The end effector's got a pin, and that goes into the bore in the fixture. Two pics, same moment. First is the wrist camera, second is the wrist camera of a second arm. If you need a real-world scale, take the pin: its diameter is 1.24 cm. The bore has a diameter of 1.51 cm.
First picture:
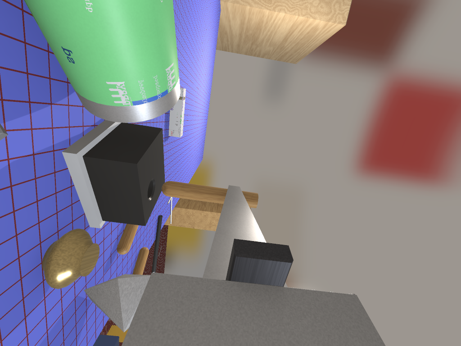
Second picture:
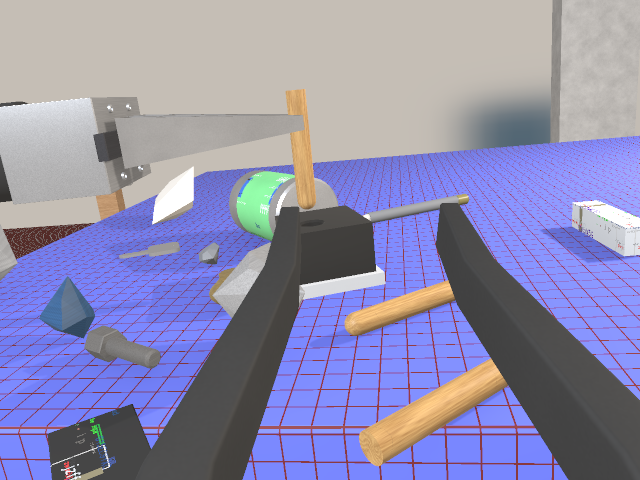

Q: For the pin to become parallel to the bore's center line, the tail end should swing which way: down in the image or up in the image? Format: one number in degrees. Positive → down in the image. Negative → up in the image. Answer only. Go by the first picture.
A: 0
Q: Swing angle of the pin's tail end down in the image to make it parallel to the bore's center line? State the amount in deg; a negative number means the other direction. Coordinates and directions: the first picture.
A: 0
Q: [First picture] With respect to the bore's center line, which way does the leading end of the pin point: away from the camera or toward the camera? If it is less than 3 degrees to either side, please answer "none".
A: none
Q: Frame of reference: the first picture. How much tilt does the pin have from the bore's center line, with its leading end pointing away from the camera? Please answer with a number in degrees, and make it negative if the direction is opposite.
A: 0
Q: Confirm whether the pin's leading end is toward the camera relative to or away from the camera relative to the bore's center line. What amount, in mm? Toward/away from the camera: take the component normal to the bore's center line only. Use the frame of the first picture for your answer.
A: toward, 3.4 mm
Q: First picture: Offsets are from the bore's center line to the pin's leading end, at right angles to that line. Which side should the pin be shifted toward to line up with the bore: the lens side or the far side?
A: the far side
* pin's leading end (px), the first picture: (162, 187)
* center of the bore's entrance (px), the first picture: (151, 189)
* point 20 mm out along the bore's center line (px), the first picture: (176, 192)
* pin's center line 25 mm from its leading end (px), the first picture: (193, 191)
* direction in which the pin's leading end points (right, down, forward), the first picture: [-0.99, -0.14, -0.07]
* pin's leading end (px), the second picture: (307, 209)
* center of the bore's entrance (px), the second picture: (311, 223)
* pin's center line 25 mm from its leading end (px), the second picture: (303, 171)
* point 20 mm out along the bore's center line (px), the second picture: (308, 193)
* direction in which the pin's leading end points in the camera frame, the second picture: [0.09, 0.96, 0.27]
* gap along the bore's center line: 8.8 mm
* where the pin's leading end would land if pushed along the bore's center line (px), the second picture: (309, 221)
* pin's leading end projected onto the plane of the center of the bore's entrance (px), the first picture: (150, 186)
